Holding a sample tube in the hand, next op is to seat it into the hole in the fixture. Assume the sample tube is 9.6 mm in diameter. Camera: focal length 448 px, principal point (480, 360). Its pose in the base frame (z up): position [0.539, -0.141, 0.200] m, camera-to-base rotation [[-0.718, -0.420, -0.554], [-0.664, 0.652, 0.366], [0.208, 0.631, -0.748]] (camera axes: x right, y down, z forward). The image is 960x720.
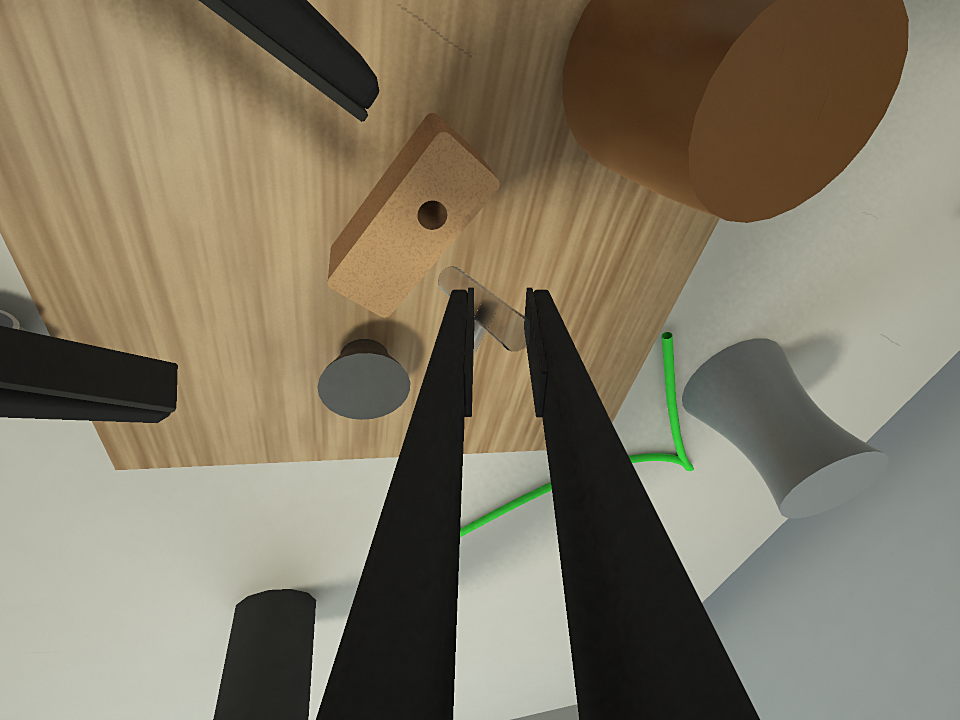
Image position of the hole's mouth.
(432, 215)
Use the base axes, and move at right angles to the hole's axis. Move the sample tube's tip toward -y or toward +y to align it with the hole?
-y
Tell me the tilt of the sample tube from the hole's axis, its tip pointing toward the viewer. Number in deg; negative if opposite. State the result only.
-8.2
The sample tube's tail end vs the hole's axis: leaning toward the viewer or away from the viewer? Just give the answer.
toward
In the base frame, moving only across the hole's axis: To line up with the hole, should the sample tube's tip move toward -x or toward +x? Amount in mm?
8 mm +x
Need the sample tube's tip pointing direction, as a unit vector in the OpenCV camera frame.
[-0.40, -0.43, 0.81]
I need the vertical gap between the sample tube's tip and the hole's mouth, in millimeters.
32
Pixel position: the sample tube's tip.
(450, 279)
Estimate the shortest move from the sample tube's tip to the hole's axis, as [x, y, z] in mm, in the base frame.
[7.8, -6.4, 0.0]
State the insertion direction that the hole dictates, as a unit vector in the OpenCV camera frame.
[-0.21, -0.63, 0.75]
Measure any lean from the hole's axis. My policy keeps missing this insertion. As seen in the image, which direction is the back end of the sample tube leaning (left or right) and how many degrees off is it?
Right, 14.2 degrees
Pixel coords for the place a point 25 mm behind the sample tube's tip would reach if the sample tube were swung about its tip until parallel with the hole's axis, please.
(463, 319)
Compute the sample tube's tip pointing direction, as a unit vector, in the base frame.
[0.02, 0.28, -0.96]
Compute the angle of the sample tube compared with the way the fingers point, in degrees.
25.5
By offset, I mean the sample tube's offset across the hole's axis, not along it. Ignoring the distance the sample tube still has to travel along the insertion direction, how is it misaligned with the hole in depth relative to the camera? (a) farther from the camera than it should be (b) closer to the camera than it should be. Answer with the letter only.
a
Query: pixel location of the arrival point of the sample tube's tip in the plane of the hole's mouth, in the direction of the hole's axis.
(437, 239)
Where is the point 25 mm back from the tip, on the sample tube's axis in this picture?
(478, 302)
